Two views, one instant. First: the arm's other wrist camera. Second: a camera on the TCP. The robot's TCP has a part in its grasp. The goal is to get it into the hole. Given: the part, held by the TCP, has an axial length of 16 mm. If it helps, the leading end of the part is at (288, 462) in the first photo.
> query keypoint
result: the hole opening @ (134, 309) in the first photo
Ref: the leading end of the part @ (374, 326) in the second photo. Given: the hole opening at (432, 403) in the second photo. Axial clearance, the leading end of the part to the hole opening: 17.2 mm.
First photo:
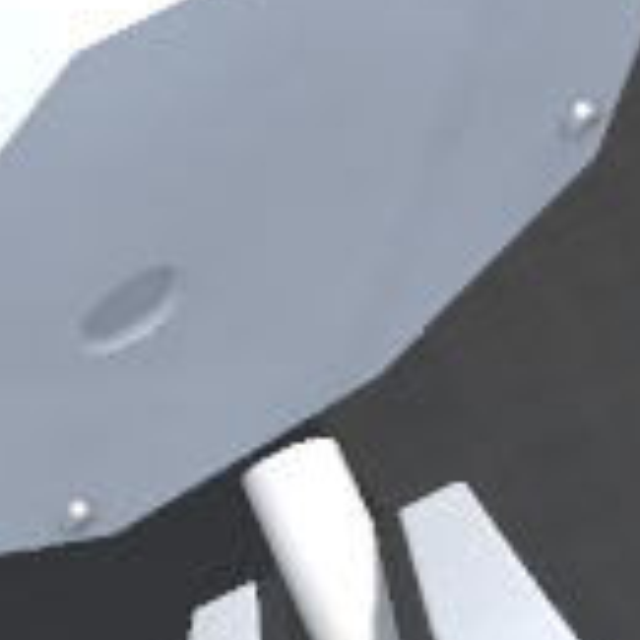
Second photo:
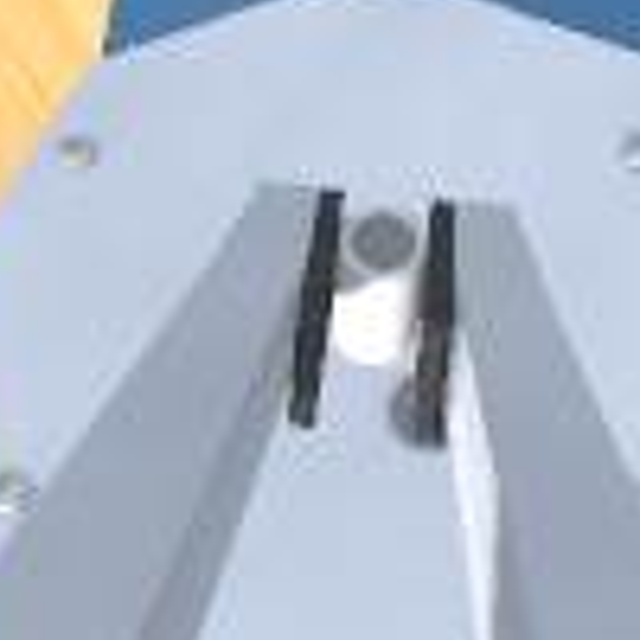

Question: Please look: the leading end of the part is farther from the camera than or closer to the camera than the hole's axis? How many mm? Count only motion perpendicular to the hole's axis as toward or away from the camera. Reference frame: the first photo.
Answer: closer, 1 mm
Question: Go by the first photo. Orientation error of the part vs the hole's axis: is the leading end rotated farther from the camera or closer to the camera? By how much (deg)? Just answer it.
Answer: closer, 2°
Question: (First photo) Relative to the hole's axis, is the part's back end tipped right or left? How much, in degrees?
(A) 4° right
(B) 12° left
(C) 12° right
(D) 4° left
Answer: B
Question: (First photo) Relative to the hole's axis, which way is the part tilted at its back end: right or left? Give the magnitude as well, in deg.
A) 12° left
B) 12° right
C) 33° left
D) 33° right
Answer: A
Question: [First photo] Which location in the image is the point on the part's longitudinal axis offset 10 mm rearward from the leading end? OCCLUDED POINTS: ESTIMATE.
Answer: (347, 592)
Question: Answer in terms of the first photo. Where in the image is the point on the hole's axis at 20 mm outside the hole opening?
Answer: (284, 518)
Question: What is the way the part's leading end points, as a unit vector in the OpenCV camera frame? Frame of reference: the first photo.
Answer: [-0.37, -0.84, 0.41]
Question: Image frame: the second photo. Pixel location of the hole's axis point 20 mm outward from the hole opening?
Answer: (400, 305)
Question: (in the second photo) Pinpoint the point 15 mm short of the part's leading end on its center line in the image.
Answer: (383, 244)
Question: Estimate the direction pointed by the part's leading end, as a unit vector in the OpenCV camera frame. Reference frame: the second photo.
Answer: [-0.07, 0.54, 0.84]
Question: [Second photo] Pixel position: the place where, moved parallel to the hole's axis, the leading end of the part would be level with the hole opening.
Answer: (403, 409)
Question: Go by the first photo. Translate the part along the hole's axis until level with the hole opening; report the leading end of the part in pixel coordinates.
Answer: (159, 285)
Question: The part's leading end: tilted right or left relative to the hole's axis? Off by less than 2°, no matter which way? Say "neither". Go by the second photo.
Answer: left
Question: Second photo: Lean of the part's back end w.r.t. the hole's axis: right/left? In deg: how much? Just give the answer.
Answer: right, 11°
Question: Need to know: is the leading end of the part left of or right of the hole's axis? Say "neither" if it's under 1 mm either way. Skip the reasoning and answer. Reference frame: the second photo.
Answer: left
